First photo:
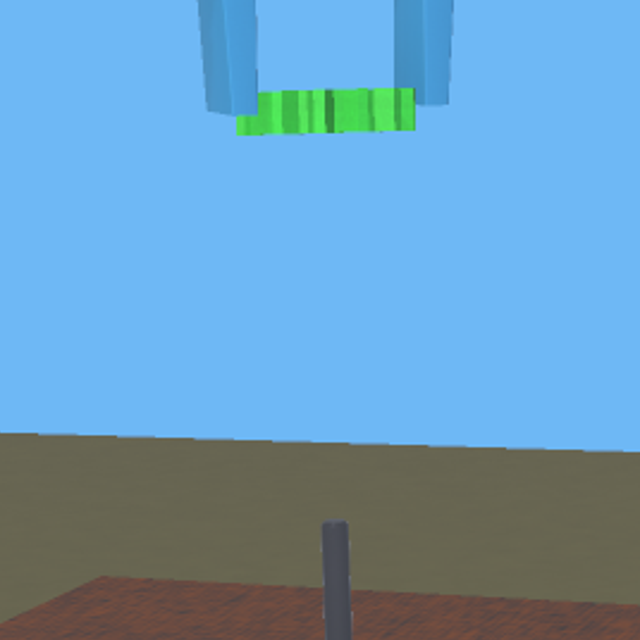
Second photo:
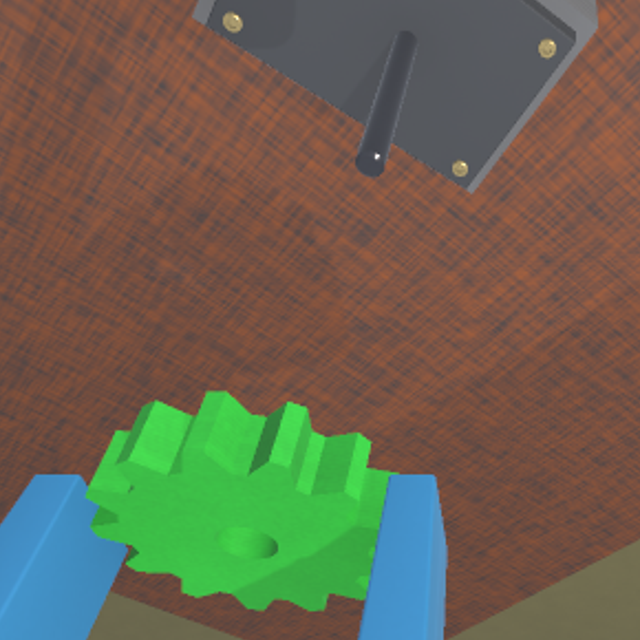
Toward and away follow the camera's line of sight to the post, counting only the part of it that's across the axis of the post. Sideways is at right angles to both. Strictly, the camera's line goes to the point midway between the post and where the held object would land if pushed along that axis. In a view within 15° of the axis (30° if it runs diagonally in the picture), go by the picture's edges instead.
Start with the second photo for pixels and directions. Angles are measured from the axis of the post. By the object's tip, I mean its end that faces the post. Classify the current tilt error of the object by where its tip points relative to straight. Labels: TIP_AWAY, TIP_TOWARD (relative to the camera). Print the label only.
TIP_TOWARD

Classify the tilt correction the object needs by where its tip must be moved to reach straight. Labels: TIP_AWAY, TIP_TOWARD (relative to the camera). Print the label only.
TIP_AWAY

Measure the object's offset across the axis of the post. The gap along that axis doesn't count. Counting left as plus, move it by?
-1.2 mm
